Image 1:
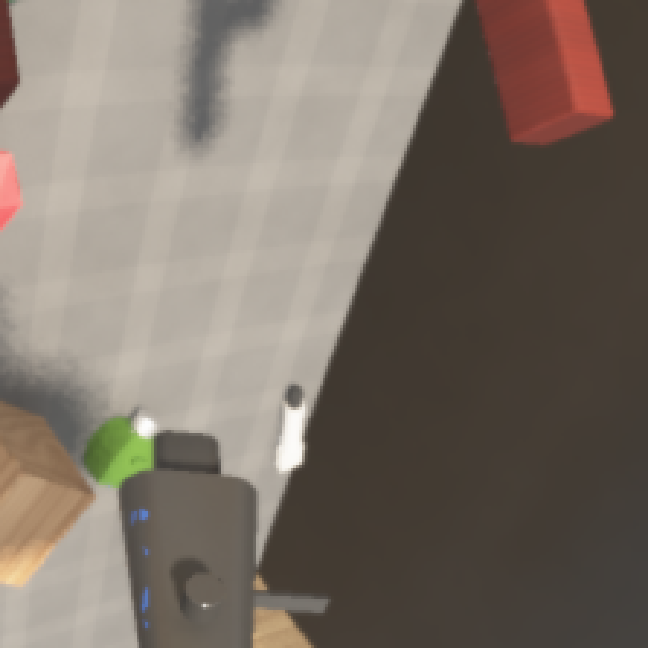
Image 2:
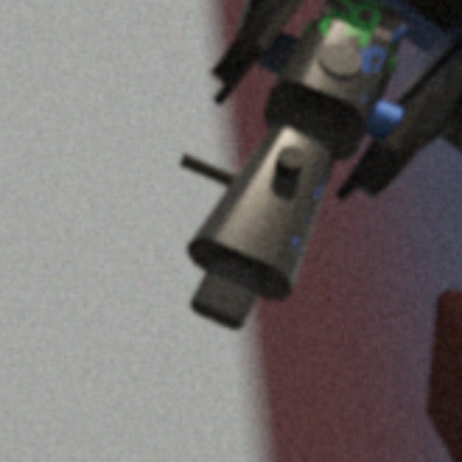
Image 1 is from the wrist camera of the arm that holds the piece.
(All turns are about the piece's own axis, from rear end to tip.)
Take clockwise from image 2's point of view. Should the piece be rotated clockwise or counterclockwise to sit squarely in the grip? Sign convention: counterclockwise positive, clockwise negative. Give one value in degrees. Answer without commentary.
-15
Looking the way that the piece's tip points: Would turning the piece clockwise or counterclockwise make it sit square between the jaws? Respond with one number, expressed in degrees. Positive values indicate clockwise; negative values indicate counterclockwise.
-15
